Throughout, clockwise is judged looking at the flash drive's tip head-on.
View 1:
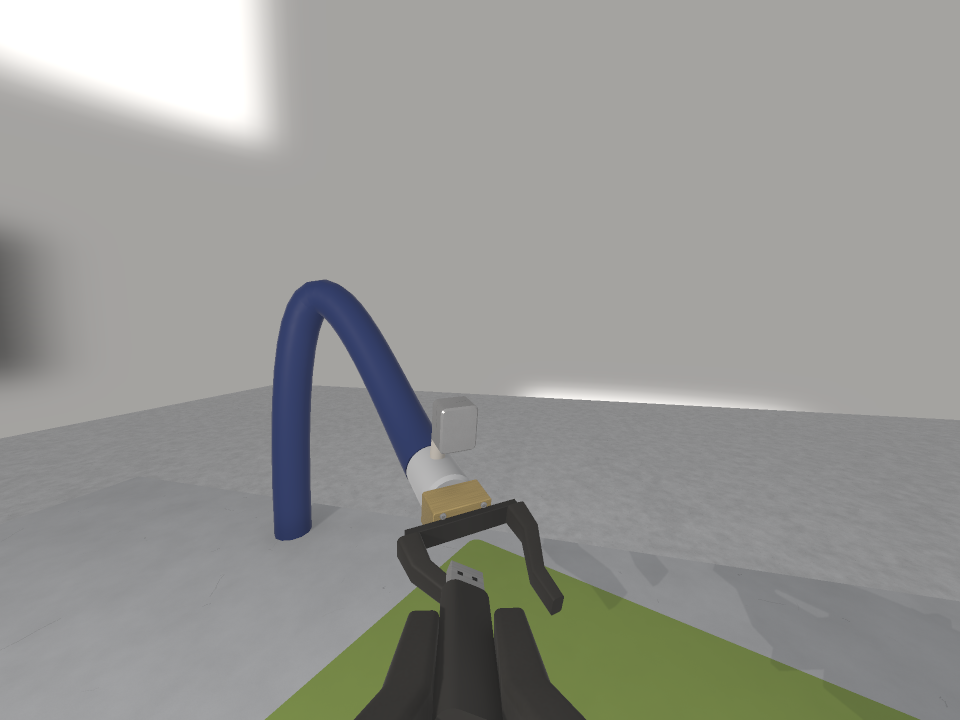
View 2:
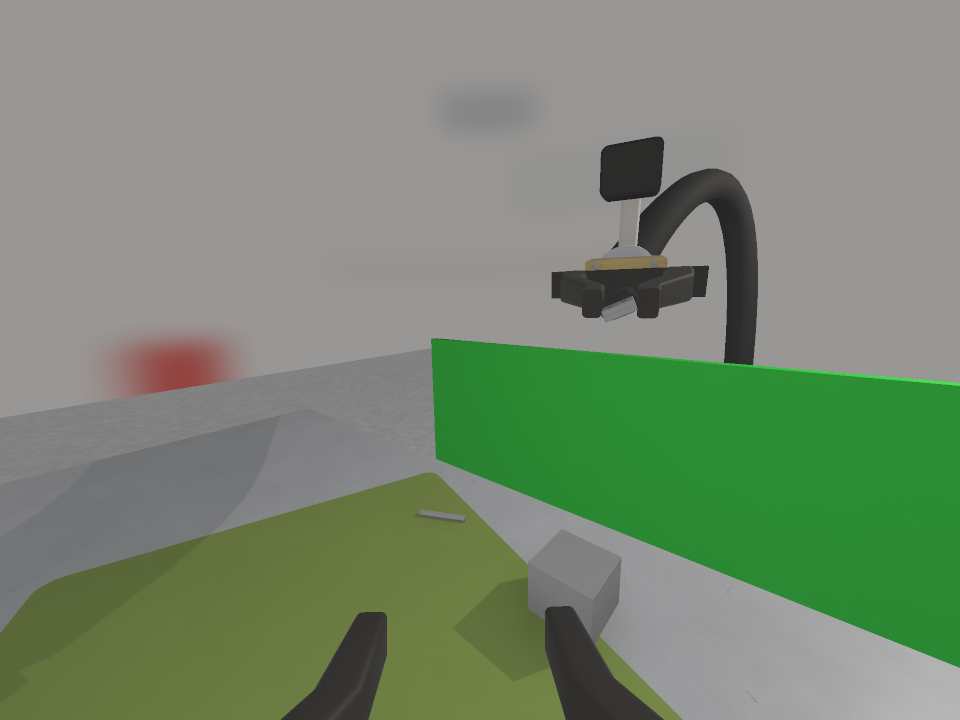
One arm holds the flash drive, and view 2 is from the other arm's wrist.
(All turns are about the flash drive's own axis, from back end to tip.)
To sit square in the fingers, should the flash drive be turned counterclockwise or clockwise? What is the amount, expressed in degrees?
Clockwise, 24°
